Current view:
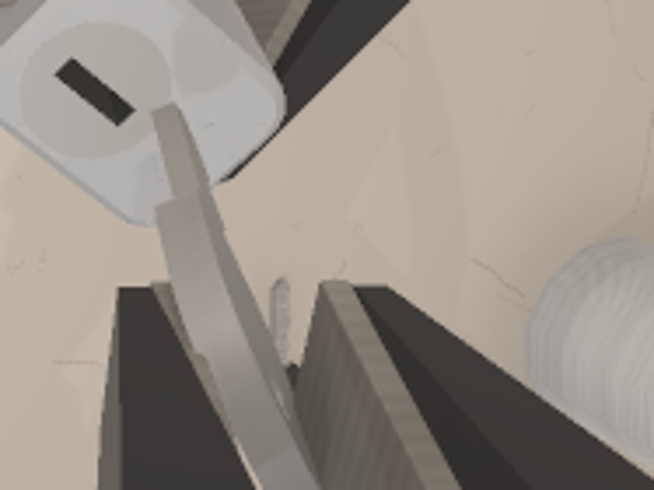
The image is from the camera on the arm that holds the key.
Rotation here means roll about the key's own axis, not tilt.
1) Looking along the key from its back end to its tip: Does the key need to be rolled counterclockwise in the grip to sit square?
no

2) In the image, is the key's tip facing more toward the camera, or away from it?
away

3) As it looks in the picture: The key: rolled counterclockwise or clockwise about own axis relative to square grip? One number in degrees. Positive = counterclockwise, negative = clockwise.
29

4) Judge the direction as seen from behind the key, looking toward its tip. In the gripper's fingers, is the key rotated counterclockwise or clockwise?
counterclockwise
